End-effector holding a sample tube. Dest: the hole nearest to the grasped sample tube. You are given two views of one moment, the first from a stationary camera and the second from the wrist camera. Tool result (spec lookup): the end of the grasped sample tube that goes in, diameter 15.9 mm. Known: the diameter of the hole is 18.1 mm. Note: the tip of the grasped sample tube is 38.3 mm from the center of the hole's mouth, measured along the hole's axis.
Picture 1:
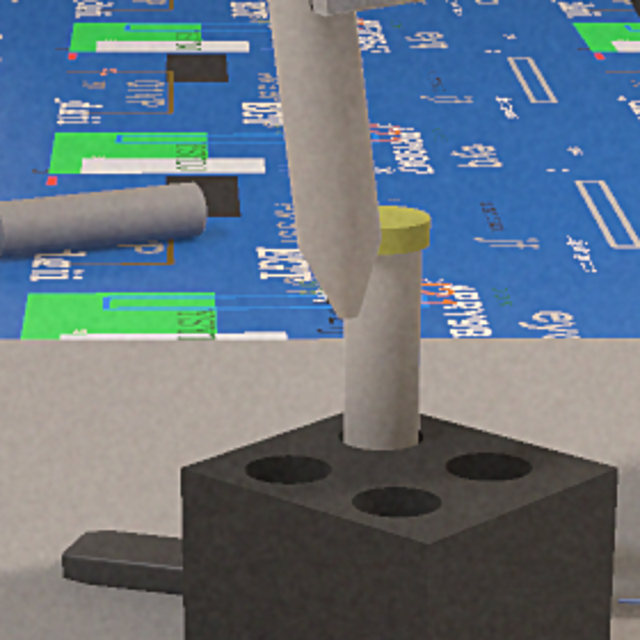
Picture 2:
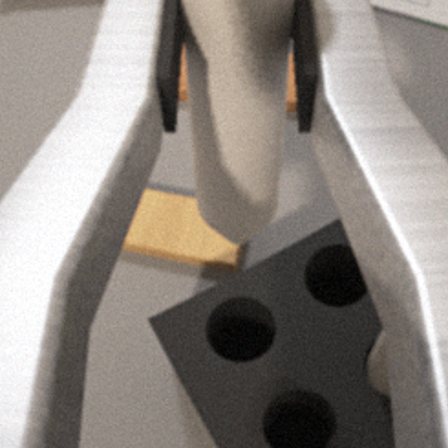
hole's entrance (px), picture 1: [396, 501]
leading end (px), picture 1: [348, 316]
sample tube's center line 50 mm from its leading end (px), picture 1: [317, 51]
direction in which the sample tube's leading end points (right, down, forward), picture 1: [0.11, 0.90, 0.43]
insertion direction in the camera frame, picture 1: [-0.01, 0.90, 0.44]
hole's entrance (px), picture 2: [241, 329]
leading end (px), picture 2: [237, 237]
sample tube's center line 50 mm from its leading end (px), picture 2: [237, 79]
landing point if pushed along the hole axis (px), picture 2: [245, 293]
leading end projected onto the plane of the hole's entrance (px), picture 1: [347, 505]

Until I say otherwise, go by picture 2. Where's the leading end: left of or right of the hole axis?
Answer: right

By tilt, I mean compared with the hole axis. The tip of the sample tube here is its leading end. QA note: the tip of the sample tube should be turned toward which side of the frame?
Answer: Right

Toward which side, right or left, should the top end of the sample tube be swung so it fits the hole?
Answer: left

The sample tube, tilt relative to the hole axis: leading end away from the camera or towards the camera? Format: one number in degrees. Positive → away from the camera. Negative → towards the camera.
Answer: -5.8

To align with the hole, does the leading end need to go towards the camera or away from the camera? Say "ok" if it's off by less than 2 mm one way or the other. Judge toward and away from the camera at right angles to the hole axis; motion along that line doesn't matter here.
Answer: towards

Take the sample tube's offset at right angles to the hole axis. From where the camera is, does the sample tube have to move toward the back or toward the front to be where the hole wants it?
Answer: front
